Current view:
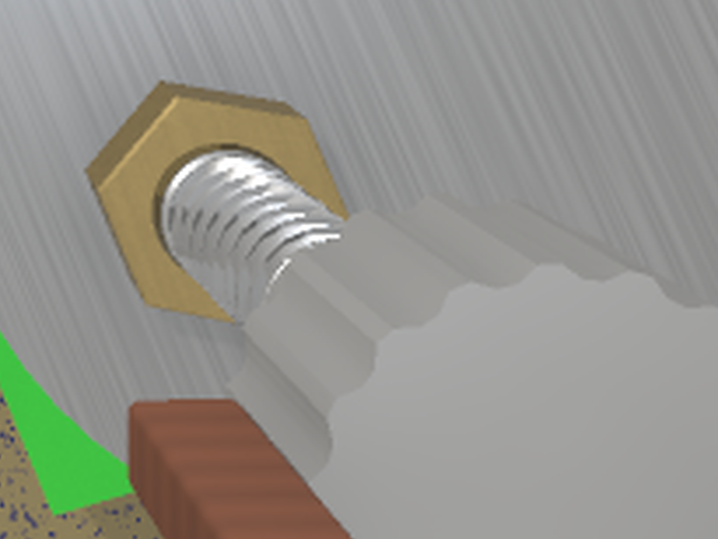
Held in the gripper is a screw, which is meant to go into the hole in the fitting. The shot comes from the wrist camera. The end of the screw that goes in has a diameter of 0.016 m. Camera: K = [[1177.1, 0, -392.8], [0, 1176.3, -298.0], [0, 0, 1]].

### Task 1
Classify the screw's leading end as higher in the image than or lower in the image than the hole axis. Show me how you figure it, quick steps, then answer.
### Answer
Tip at (225, 213), hole at (227, 214)
Gap along the axis ≈ 2.6 mm
Pushed straight in, it lands at (217, 204)
Its miss has a component of 9.5 px up in the image
Scale that way ≈ 8.43 px/mm
Offset = 9.5 / 8.43 = 1.1 mm
Answer: higher
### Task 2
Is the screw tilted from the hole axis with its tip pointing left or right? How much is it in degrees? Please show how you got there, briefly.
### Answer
Tip at (225, 213)
50 mm back along its center line: (562, 516)
If it were straight, that would be at (472, 494)
The difference has a component of 93.9 px right
At about 14.85 px/mm, that's 93.9 / 14.85 = 6.3 mm
Its back end leans asin(6.3 / 50) = 7° that way, so its tip points left
Answer: left, 7°
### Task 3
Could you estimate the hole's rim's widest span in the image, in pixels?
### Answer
154 px
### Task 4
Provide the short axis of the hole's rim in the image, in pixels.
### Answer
140 px
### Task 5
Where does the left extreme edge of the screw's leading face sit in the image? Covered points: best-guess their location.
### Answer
(162, 213)
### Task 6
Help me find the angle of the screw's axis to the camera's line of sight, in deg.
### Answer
34°
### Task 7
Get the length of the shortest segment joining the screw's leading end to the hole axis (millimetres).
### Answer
1.6 mm
